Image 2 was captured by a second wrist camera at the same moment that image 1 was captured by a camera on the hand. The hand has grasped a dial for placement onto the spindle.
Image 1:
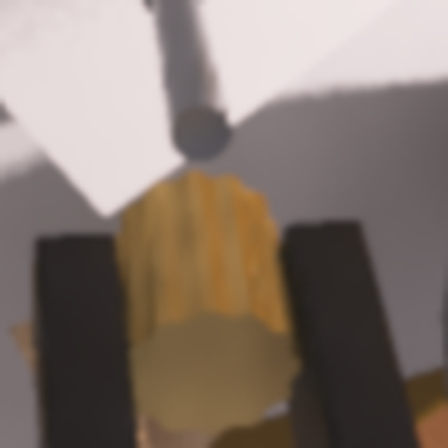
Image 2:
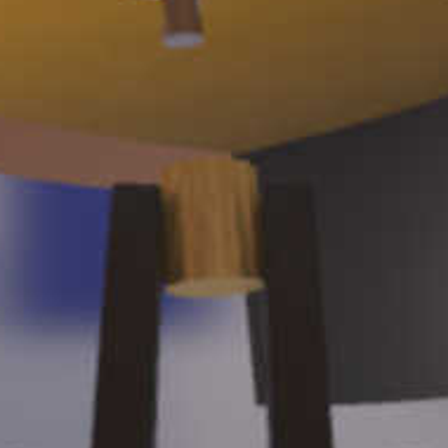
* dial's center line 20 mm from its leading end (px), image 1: (210, 371)
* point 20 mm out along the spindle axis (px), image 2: (190, 148)
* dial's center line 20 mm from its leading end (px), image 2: (215, 285)
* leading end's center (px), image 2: (207, 173)

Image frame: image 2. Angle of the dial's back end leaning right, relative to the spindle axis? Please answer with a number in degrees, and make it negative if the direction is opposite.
-1

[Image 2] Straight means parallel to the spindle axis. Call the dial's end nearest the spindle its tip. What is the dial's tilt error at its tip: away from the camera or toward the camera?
The tip is off by 11° away from the camera.

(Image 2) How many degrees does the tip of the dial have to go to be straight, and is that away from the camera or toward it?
11°, toward the camera
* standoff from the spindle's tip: 24.6 mm
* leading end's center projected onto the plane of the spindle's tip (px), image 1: (179, 134)
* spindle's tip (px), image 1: (200, 133)
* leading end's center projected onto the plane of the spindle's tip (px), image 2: (196, 39)
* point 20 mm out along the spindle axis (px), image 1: (215, 211)
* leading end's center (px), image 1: (195, 233)
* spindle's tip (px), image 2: (182, 40)
